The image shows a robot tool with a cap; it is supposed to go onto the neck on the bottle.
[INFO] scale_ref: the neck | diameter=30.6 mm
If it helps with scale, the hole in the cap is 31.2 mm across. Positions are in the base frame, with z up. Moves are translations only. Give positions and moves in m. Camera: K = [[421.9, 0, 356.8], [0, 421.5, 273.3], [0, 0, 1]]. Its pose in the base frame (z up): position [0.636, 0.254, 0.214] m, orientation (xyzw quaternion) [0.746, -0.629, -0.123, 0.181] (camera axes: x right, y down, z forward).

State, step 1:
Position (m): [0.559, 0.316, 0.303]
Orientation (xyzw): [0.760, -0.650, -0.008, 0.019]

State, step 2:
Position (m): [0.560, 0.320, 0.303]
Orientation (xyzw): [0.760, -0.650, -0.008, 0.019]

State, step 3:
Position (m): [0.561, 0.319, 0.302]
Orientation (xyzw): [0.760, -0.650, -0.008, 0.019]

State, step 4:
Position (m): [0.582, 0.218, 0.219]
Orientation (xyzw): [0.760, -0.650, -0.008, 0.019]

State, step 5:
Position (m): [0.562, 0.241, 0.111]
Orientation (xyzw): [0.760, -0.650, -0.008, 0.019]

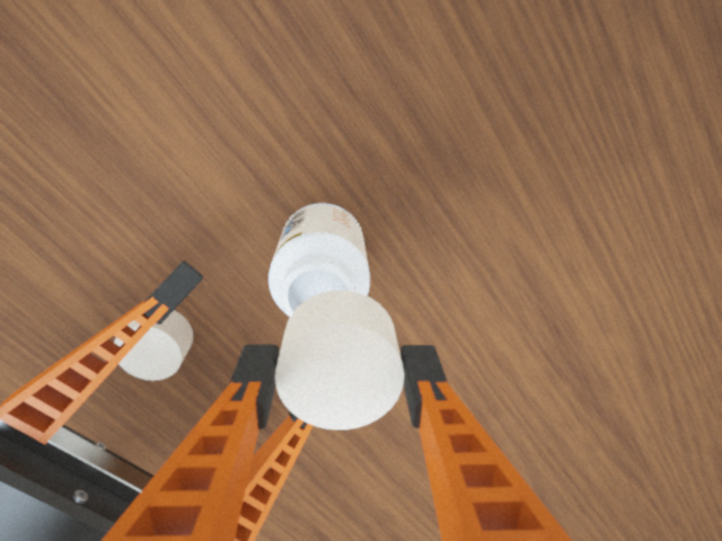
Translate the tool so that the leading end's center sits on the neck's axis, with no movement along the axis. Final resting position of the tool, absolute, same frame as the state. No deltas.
[0.556, 0.249, 0.111]

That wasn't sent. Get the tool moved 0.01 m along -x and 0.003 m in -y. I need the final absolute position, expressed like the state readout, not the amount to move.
[0.552, 0.238, 0.111]

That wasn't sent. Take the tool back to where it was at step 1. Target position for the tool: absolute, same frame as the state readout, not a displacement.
[0.559, 0.316, 0.303]
